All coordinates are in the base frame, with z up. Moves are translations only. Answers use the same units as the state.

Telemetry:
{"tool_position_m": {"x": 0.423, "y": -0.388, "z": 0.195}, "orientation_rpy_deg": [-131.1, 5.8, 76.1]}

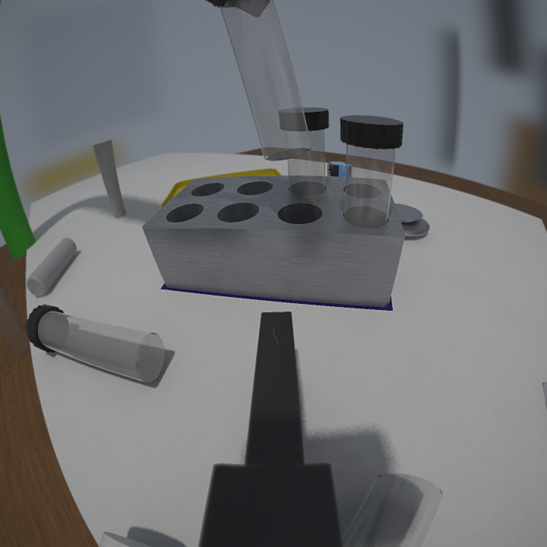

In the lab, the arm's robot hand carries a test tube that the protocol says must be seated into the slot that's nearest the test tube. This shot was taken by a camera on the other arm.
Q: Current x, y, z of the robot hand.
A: {"x": 0.423, "y": -0.388, "z": 0.195}
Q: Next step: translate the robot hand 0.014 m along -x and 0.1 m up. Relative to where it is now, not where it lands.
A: {"x": -0.014, "y": 0.000, "z": 0.100}
